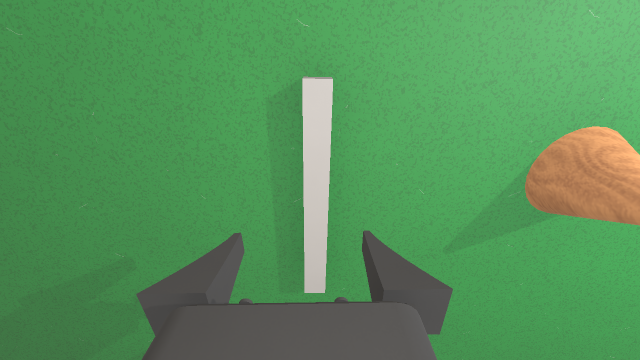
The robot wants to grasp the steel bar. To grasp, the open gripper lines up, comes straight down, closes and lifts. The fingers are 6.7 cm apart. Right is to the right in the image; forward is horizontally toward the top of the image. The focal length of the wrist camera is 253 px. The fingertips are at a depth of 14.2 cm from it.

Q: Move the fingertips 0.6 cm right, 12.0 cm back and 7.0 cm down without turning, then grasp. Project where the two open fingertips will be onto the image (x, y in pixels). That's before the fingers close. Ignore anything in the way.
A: (283, 291) and (349, 290)

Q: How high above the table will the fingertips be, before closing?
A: 0.7 cm

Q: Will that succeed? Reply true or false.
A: false
